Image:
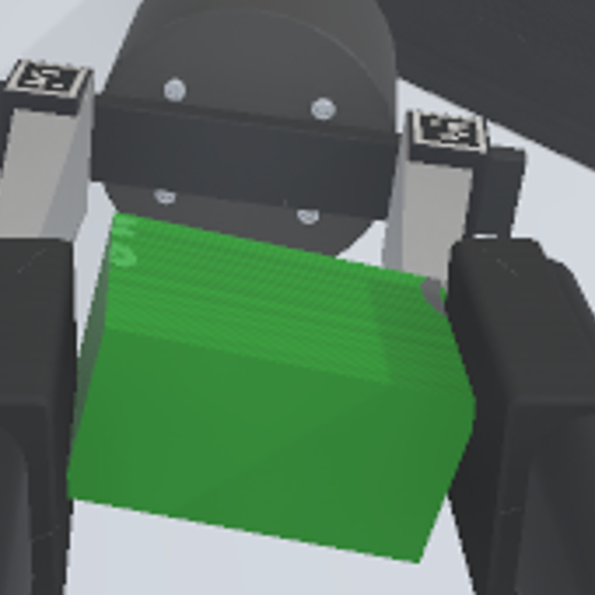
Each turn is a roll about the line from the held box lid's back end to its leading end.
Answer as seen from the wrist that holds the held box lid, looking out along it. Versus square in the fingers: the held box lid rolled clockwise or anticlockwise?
Clockwise

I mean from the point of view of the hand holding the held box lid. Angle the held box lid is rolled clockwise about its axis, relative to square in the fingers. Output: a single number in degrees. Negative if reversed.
13.4

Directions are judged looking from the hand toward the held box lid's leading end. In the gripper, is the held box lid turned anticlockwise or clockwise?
Clockwise
